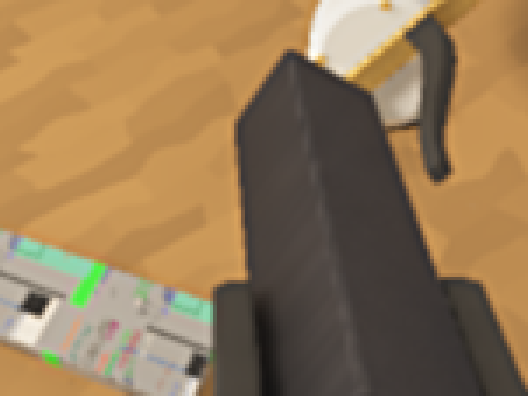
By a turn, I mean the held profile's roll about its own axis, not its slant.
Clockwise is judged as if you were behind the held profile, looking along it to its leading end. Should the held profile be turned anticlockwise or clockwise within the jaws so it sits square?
anticlockwise

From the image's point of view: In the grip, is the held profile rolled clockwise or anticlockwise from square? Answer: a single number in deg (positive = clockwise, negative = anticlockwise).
32

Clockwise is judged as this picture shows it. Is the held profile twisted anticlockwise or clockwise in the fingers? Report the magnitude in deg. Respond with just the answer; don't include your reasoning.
clockwise, 32°

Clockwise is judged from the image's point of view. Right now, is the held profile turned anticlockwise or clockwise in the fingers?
clockwise
